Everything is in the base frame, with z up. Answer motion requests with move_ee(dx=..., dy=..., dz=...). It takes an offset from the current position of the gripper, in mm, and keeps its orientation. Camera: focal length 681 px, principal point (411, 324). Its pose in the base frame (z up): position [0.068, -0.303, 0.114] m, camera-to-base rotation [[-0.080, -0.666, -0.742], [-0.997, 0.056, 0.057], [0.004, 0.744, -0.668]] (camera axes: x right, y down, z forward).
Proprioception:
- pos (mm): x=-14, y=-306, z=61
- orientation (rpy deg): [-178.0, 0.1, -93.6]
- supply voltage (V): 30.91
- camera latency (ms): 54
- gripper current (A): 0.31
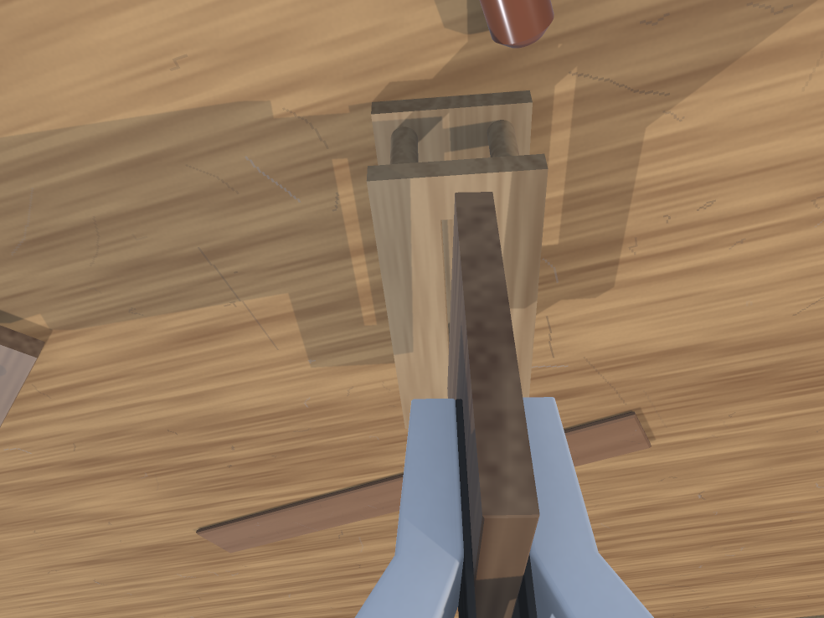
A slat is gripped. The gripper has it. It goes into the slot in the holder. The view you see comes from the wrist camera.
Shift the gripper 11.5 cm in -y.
move_ee(dx=0, dy=-115, dz=0)
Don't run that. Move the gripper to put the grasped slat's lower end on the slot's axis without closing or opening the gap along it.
move_ee(dx=-15, dy=0, dz=0)
